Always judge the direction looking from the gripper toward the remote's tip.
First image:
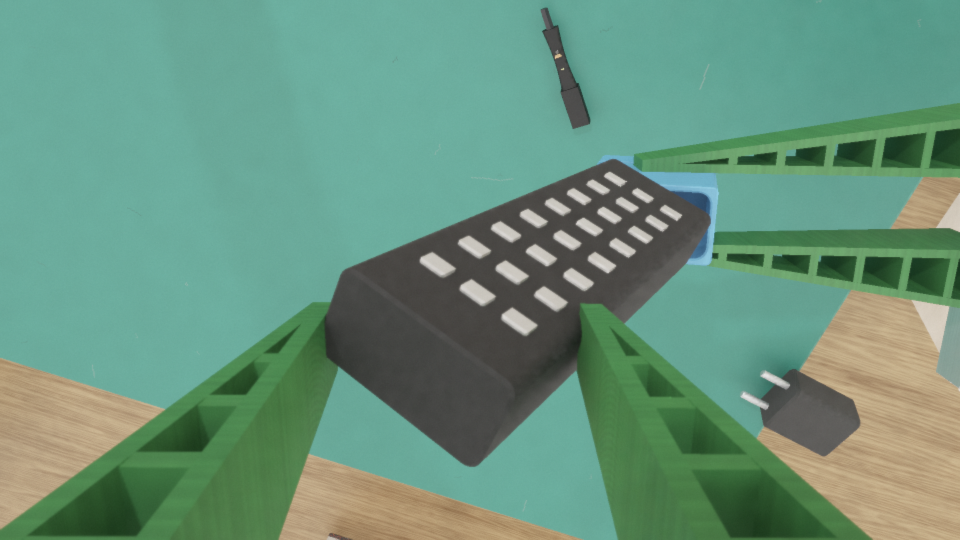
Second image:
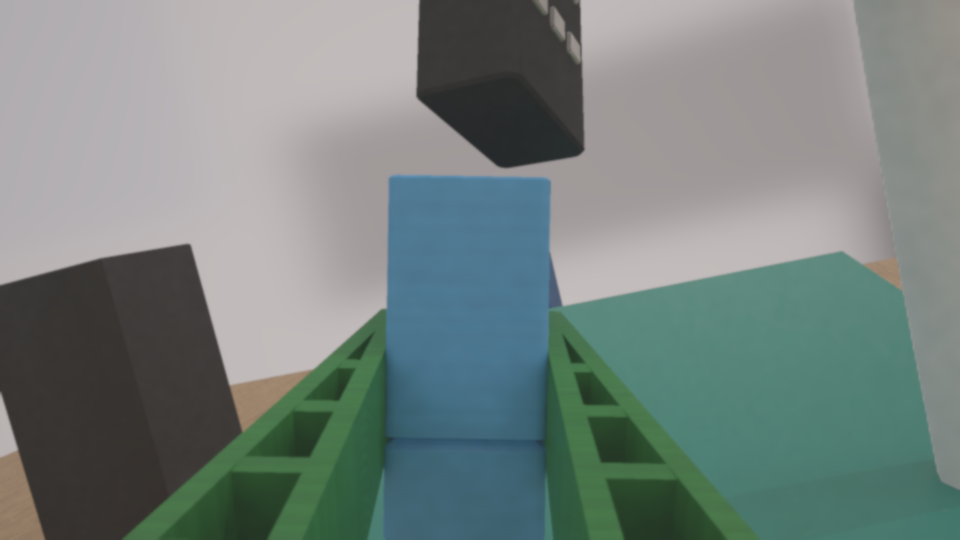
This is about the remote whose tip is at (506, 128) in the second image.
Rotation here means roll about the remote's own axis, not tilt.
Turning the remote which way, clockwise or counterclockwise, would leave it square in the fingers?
counterclockwise
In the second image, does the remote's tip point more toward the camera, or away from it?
toward
